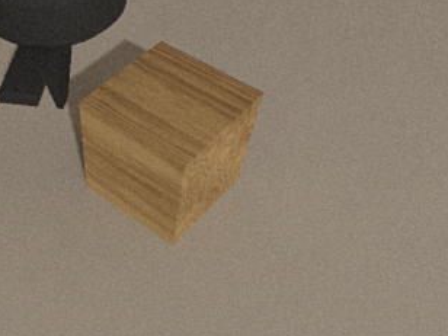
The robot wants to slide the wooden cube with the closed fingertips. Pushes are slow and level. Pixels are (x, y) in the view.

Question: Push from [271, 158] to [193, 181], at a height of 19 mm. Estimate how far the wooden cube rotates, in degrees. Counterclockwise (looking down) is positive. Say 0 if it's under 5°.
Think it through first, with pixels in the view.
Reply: In the view, it goes mostly left.
The center of mass is at [166, 143]. Projected to the push's height, it's at [165, 158].
The push's line passes below the center of mass.
Pushing left, below the center of mass, turns it clockwise.
Answer: -18
